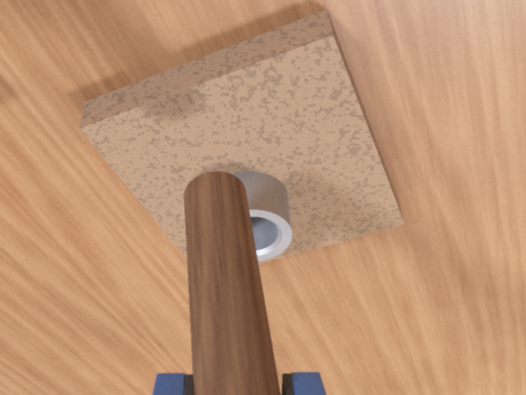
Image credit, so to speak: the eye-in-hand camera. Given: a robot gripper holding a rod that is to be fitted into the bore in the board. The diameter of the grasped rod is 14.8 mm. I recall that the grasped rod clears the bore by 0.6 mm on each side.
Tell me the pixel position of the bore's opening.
[250, 237]
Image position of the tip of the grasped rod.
[215, 196]
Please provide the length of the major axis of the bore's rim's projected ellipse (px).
56 px
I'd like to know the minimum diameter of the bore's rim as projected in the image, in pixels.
35 px
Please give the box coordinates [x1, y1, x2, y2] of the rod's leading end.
[183, 171, 246, 219]
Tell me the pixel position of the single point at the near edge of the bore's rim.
[250, 218]
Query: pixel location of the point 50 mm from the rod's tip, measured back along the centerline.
[235, 380]
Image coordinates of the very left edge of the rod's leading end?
[183, 198]
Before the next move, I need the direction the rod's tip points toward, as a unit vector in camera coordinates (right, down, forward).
[-0.09, -0.62, 0.78]
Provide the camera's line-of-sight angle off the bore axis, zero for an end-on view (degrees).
51.4 degrees
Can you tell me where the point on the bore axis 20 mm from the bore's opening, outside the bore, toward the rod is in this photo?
[253, 296]
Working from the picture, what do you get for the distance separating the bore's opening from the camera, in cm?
18.2 cm
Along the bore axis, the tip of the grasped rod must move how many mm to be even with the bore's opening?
12.7 mm
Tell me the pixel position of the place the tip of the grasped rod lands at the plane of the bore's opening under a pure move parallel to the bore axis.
[215, 158]
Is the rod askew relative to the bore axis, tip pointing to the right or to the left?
Left
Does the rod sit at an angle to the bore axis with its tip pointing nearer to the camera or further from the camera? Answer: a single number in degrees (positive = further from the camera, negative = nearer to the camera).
7.5
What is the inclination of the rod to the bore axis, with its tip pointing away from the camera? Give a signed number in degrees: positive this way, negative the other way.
7.5
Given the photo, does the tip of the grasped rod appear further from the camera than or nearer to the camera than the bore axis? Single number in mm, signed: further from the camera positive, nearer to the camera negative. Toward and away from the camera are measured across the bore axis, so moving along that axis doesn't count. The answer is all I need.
-31.7
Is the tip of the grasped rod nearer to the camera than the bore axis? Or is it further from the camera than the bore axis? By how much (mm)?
Nearer, 31.7 mm
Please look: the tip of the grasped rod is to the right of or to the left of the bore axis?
Left
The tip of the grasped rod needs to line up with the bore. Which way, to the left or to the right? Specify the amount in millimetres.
Right, 8.9 mm
